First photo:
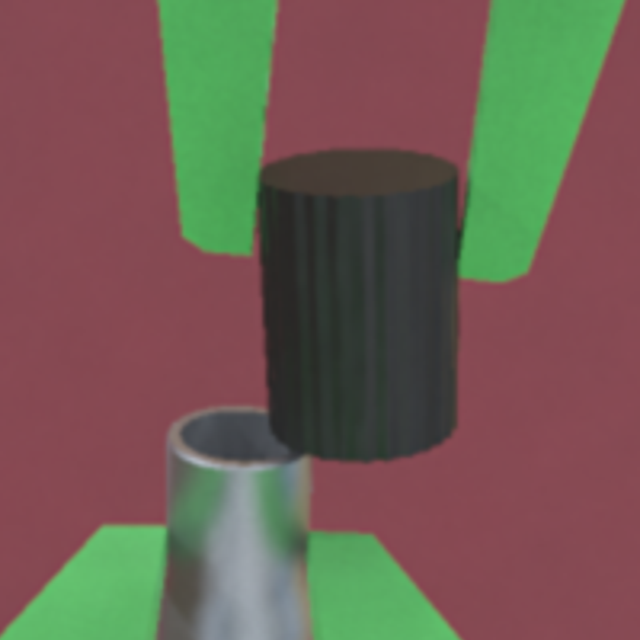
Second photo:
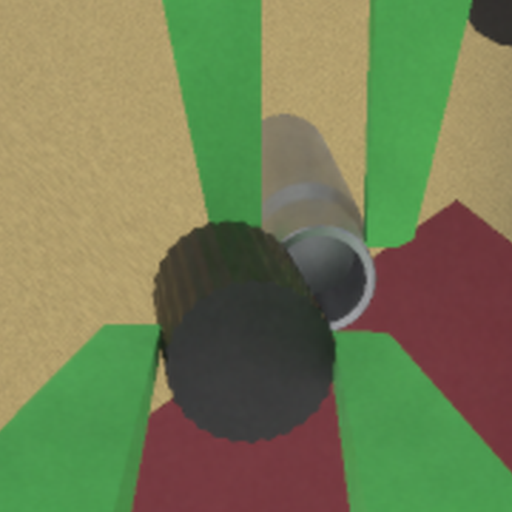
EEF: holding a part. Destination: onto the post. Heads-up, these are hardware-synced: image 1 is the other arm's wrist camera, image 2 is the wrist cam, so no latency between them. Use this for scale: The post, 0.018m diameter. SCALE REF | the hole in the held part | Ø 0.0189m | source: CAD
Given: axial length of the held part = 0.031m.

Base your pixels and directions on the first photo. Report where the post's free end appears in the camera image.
[240, 435]
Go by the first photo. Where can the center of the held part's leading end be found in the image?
[363, 421]
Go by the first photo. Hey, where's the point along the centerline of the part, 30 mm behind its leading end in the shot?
[357, 182]
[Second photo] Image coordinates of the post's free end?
[320, 280]
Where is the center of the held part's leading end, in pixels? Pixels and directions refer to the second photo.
[226, 291]
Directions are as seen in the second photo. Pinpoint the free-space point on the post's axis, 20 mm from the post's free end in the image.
[332, 322]
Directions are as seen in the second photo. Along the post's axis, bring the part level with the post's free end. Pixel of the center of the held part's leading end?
[226, 287]
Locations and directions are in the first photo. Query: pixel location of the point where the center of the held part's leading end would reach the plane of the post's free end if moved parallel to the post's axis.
[361, 436]
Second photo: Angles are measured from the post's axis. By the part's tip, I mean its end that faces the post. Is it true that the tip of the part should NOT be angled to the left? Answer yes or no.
yes
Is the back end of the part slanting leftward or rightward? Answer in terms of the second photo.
It slants rightward.
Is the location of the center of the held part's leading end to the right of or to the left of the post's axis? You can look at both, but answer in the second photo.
left
